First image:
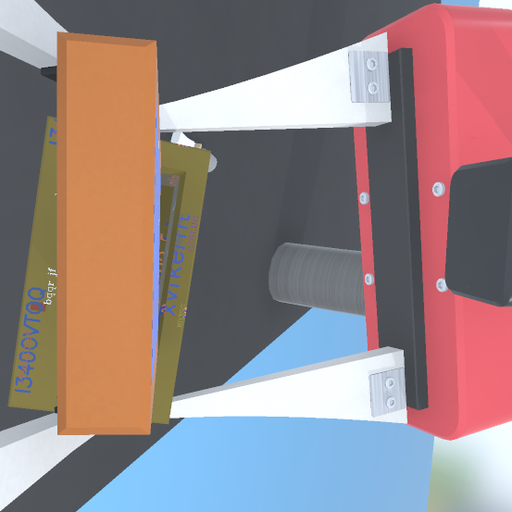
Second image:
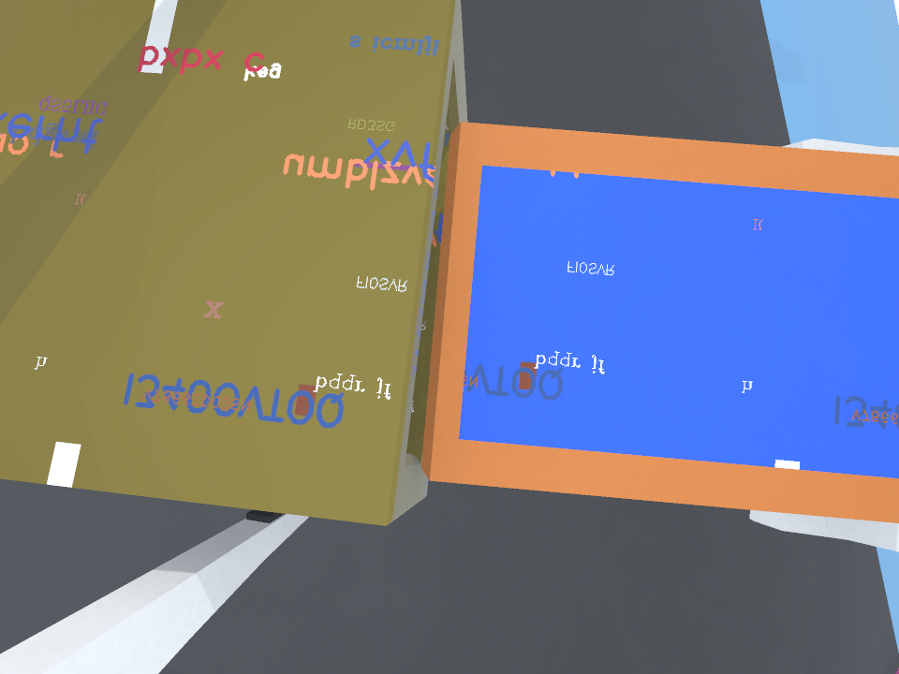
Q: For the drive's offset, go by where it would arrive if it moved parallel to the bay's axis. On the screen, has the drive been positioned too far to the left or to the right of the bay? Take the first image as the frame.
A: It has been positioned too far to the right.
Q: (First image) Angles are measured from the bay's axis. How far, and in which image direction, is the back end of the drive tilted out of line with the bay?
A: 3.3° to the left
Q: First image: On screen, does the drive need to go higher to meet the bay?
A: No
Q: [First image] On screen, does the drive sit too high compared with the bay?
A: Yes
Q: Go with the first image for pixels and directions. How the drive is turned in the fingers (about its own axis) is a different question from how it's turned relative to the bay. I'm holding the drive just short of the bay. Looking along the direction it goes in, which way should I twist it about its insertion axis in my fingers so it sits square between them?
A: Counterclockwise
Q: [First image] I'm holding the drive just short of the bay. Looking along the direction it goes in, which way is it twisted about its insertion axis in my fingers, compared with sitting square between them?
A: Clockwise
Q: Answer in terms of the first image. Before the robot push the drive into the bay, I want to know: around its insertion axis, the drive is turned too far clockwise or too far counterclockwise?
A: Too far counterclockwise
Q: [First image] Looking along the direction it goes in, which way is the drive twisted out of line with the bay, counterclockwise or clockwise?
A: It's twisted 7.6° counterclockwise out of line.
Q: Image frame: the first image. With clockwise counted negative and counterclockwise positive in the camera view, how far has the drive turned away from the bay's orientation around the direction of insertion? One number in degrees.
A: +7.6°
